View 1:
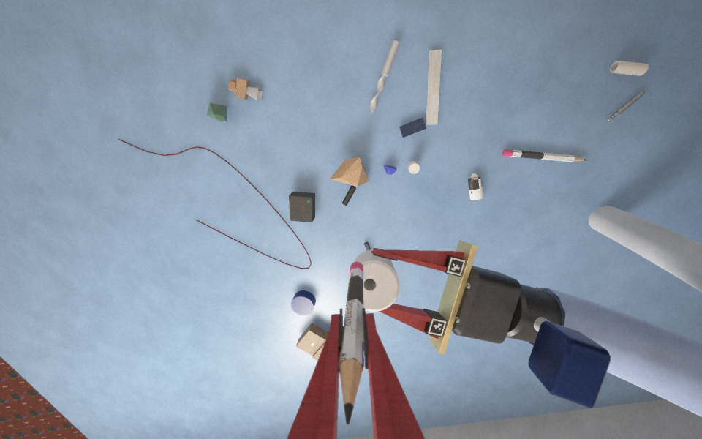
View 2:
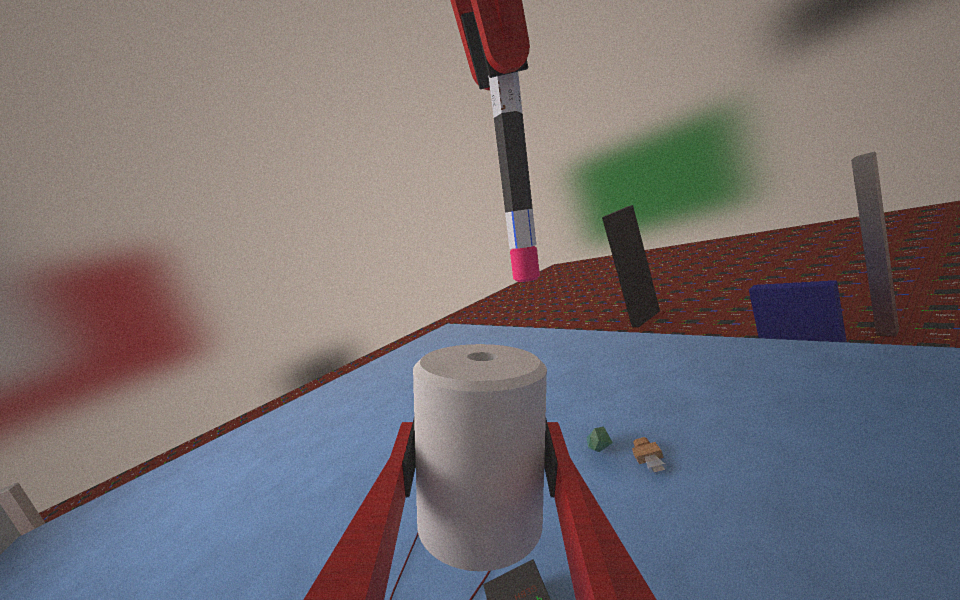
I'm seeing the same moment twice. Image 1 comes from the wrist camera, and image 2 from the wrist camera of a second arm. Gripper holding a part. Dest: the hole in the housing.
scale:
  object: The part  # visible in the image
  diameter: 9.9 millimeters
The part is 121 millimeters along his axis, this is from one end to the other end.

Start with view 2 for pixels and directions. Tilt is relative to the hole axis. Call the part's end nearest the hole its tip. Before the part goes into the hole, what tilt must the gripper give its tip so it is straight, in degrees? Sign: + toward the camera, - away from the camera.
+4°

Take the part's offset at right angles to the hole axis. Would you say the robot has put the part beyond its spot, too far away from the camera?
Yes

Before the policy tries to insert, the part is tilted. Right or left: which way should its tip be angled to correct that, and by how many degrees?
Left, 8 degrees

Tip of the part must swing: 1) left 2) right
1

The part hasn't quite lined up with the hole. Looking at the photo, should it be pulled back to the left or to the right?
It should be pulled back to the left.
